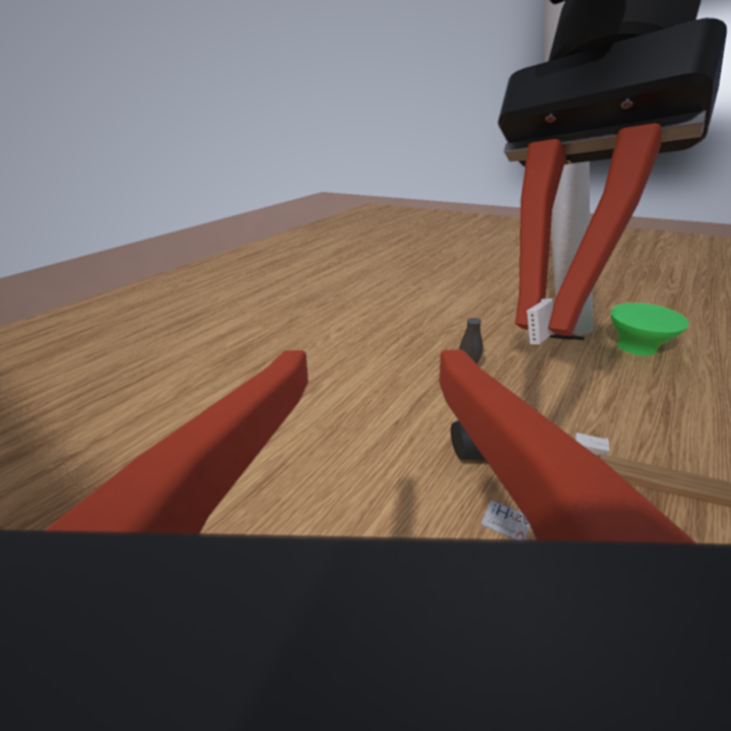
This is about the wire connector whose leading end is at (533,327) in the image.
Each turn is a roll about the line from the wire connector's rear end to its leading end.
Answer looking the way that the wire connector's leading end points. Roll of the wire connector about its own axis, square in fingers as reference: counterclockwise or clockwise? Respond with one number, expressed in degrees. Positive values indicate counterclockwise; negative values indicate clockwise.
-10
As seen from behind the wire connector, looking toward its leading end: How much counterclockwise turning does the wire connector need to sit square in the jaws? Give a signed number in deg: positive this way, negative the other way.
10
